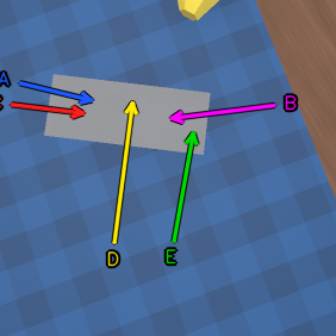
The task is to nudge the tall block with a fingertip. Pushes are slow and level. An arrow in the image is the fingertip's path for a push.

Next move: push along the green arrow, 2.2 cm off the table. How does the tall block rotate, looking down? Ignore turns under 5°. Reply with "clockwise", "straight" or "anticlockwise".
anticlockwise
